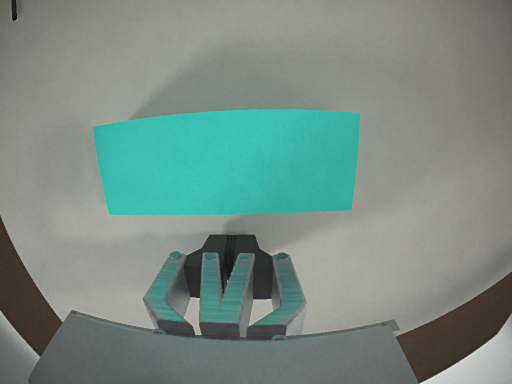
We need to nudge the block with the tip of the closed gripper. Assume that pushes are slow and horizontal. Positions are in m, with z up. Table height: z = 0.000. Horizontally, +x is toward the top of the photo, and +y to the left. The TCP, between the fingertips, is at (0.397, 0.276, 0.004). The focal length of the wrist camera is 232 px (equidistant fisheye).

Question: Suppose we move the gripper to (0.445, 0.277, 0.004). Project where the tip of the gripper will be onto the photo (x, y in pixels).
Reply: (226, 157)

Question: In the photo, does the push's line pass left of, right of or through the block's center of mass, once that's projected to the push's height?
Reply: Through it

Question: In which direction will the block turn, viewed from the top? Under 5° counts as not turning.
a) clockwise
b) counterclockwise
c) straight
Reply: c
